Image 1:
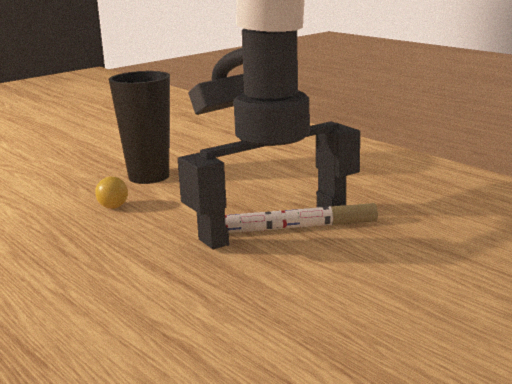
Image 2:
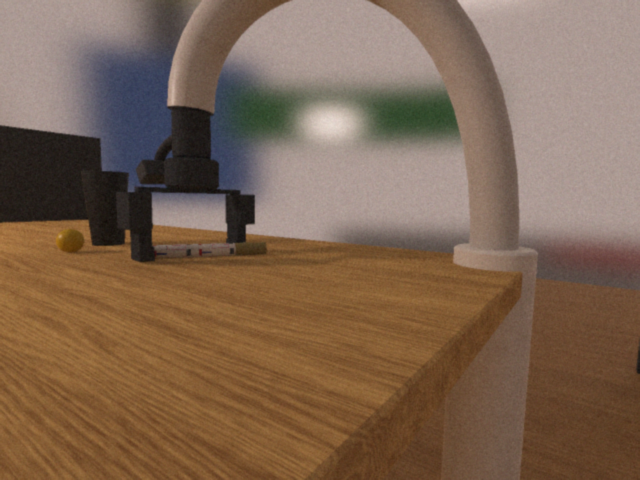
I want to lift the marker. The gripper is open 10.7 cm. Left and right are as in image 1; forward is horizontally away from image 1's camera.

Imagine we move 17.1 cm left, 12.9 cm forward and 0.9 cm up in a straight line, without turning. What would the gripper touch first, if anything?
The cup
